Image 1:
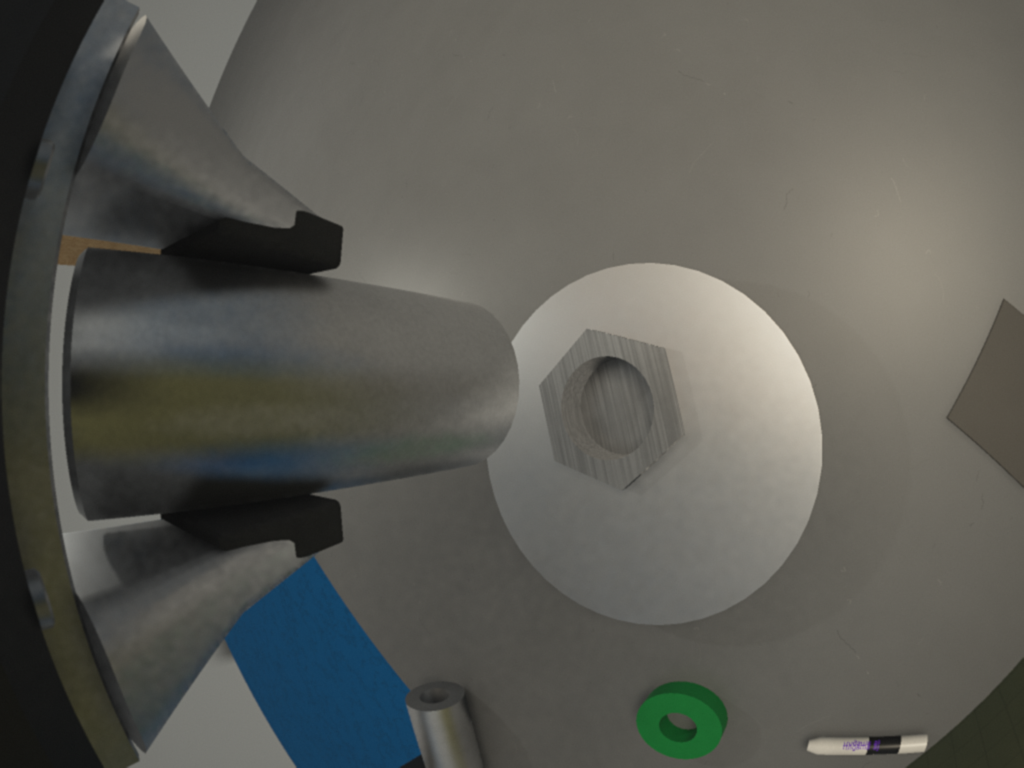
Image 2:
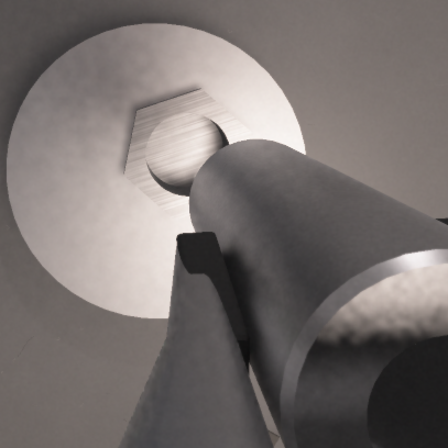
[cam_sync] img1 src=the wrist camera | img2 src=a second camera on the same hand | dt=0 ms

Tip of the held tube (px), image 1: (453, 384)
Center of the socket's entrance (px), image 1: (605, 408)
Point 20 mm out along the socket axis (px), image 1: (578, 411)
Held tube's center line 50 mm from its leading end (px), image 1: (235, 384)
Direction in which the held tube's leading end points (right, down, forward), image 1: [0.61, 0.00, 0.79]
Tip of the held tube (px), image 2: (256, 205)
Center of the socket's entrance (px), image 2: (187, 154)
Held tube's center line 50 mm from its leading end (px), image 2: (340, 295)
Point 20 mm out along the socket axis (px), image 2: (194, 164)
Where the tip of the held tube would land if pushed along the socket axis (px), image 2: (207, 152)
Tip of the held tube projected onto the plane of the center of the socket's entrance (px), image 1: (604, 384)
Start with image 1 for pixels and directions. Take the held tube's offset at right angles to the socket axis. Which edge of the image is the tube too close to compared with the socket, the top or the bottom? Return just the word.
top
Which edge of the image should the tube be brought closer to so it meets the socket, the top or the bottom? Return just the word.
bottom
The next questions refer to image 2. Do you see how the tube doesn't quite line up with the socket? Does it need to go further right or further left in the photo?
It needs to go further left.
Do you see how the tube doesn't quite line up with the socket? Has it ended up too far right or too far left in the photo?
It's ended up too far right.
